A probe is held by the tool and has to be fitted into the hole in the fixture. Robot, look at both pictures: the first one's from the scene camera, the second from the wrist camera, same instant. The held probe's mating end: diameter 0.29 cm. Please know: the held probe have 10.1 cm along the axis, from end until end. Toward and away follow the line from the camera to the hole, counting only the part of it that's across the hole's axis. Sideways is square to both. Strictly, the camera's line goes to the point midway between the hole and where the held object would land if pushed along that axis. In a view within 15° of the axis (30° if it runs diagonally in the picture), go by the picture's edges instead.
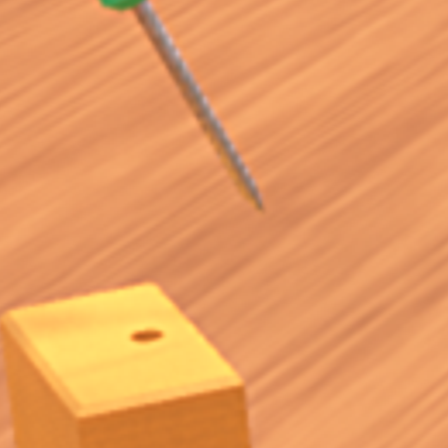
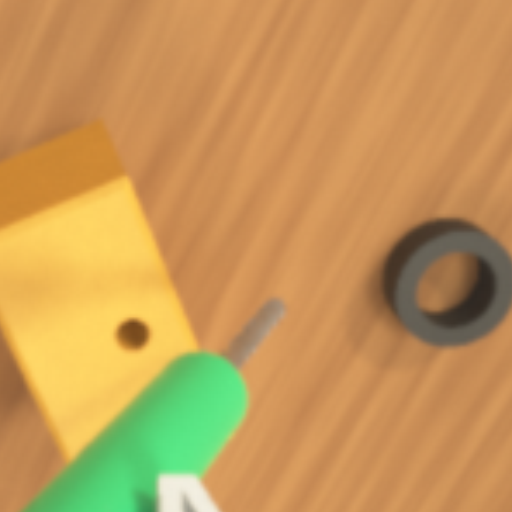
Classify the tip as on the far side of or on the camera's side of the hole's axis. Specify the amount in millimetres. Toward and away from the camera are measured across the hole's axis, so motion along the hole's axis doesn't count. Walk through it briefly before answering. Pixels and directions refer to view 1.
View 1: tip at (263, 213), hole at (146, 336)
View 2: tip at (281, 300), hole at (132, 335)
Let g be the gap along the axis, d the offset away from view 1's camera, and s the offset to the right in view 1
s ≈ 19.7 mm
In view 1 it looks 16.9 mm out along the axis: 0.93 g + 0.37 d - 0.01 s = 16.9
In view 2 it looks 1.4 mm out along the axis: 0.38 g - 0.91 d + 0.16 s = 1.4
Solving: g = 15.1 mm, d = 8.2 mm
Answer: far side, 8.2 mm
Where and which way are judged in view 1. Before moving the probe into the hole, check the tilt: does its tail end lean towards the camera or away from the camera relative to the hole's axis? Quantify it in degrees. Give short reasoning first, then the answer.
If it were straight, the probe would be seen about 70° from end-on
It's seen about 78° from end-on
Its tail end leans 78 - 70 = 8° away from the camera, so its tip points towards the camera
Answer: away, 8 degrees
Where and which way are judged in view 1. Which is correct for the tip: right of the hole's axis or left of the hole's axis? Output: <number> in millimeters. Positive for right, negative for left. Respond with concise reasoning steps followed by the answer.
Tip at (263, 213), hole at (146, 336)
Gap along the axis ≈ 15.1 mm
Pushed straight in, it lands at (271, 304)
Its miss has a component of 127.4 px right
Scale that way ≈ 6.48 px/mm
Offset = 127.4 / 6.48 = 19.7 mm
Answer: 19.7
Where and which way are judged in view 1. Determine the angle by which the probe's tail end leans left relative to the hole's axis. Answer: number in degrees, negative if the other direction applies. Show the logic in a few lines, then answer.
Tip at (263, 213)
30 mm back along its center line: (164, 46)
If it were straight, that would be at (246, 26)
The difference has a component of 83.0 px left
At about 6.63 px/mm, that's 83.0 / 6.63 = 12.5 mm
Its tail end leans asin(12.5 / 30) = 25° that way, so its tip points right
Answer: 25
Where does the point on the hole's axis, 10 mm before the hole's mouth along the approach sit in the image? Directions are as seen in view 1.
(140, 275)
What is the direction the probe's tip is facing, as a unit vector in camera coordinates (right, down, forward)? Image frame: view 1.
[0.48, 0.83, 0.29]
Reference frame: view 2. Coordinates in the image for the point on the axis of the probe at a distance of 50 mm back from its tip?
(173, 428)
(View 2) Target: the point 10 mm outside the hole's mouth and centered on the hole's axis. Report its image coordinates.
(140, 361)
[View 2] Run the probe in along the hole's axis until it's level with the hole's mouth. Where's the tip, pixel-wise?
(258, 265)
